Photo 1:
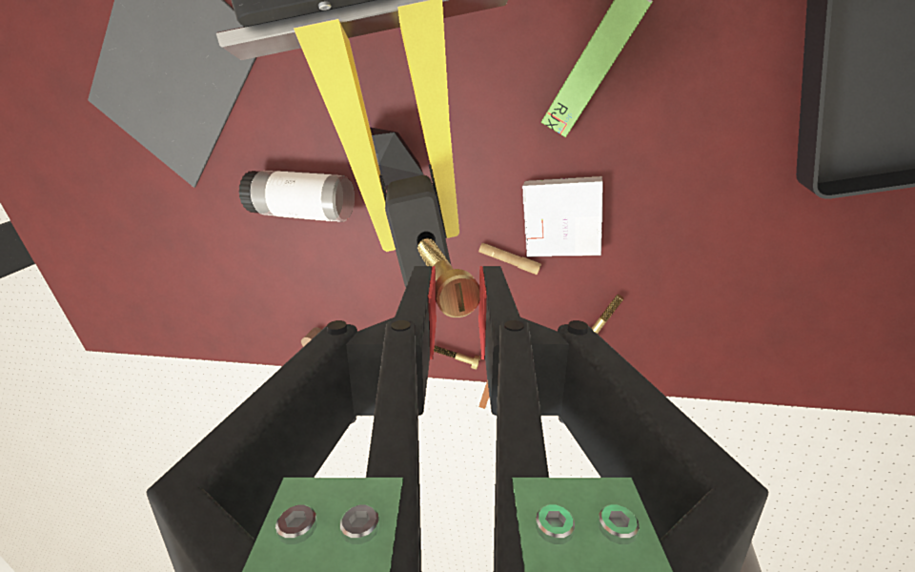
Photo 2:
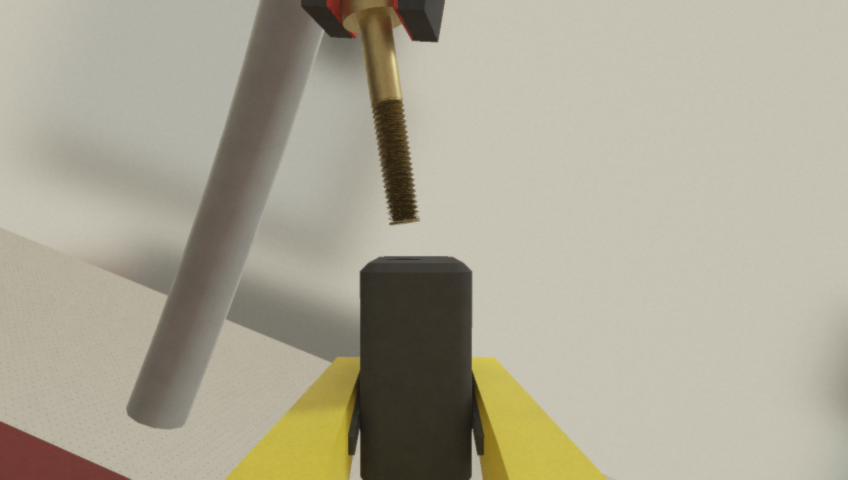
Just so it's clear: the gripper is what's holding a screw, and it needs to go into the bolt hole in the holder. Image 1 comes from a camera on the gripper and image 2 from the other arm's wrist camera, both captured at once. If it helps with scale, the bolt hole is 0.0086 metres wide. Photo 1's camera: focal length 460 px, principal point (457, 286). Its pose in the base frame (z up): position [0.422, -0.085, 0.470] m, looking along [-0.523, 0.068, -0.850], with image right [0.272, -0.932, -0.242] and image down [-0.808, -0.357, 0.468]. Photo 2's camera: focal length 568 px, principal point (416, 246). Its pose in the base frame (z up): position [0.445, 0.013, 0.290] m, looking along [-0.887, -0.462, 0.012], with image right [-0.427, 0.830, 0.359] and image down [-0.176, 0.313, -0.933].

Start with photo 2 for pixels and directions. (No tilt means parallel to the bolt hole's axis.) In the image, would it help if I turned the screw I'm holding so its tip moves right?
No
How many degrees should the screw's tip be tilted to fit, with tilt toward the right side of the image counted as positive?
-8°
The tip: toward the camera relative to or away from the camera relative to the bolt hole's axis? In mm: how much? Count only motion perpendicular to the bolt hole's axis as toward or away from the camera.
away, 0.3 mm
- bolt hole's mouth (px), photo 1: (426, 240)
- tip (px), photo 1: (426, 247)
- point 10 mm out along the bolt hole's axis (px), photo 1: (427, 247)
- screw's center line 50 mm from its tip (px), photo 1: (456, 291)
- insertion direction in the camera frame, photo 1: [-0.11, -0.39, 0.91]
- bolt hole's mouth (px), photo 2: (403, 259)
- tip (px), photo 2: (404, 223)
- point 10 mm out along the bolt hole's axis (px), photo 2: (403, 217)
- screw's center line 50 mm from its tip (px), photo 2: (374, 15)
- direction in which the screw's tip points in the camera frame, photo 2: [0.15, 0.99, 0.00]
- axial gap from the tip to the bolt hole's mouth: 8.5 mm
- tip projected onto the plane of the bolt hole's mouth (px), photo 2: (404, 259)
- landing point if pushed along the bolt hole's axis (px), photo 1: (425, 241)
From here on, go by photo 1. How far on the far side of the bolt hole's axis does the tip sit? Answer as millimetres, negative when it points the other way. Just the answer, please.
0.3
